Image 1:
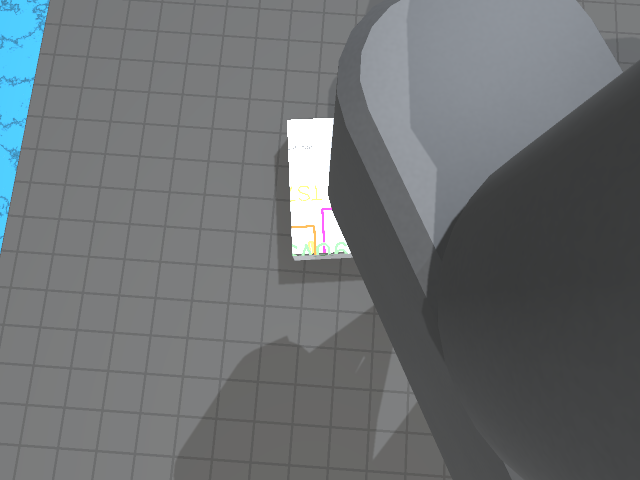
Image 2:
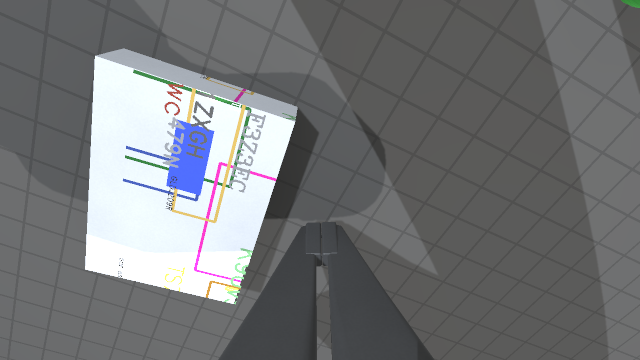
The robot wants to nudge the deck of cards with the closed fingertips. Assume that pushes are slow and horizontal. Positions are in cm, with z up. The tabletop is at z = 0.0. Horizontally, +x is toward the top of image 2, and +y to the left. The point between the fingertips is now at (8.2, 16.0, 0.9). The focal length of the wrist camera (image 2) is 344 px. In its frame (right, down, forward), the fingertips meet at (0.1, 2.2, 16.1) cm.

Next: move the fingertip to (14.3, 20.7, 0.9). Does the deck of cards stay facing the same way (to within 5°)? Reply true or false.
false

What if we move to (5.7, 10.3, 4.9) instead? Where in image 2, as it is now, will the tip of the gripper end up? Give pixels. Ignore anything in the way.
(465, 337)

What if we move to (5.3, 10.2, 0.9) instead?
(434, 273)

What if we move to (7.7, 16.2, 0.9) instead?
(317, 237)

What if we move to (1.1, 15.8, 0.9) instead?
(324, 331)

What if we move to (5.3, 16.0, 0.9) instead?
(321, 275)

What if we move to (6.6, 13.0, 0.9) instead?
(383, 254)

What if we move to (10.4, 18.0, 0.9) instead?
(275, 186)
